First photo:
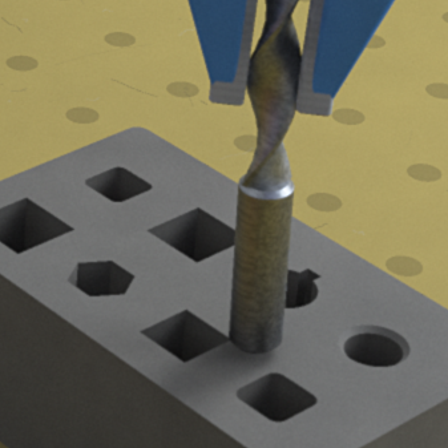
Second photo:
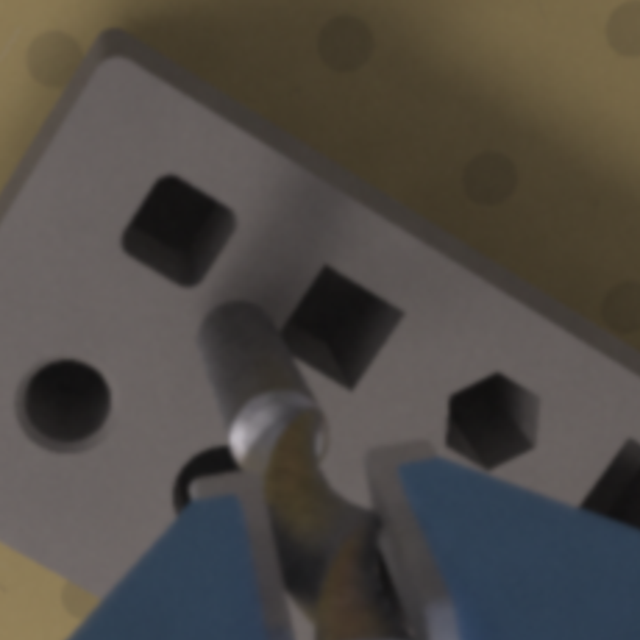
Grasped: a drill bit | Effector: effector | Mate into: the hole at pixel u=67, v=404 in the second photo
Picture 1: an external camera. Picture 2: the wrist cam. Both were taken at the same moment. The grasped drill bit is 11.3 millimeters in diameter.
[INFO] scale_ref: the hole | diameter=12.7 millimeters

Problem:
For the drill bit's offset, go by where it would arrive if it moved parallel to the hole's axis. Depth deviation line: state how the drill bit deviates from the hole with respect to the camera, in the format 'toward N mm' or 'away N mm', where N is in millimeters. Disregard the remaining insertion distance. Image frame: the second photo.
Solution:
toward 8 mm

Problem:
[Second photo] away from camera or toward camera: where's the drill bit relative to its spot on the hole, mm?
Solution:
toward camera, 8 mm

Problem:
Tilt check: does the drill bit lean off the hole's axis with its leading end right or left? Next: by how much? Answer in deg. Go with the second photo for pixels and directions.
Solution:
Left, 2°

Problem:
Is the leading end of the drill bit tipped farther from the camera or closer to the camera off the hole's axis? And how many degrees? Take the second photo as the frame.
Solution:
Farther, 1°
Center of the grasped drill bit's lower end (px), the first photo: (255, 341)
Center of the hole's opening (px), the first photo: (374, 345)
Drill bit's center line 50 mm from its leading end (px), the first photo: (269, 137)
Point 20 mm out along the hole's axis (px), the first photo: (385, 267)
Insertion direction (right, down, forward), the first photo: [-0.04, 0.86, 0.51]
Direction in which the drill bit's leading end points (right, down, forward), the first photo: [0.00, 0.86, 0.51]
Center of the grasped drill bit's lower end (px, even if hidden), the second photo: (235, 337)
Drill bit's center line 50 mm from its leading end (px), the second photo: (297, 475)
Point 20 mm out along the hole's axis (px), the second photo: (64, 458)
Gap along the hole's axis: 2 mm
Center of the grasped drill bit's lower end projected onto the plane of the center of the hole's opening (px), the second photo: (234, 332)
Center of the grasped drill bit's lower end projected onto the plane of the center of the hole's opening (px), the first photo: (254, 349)
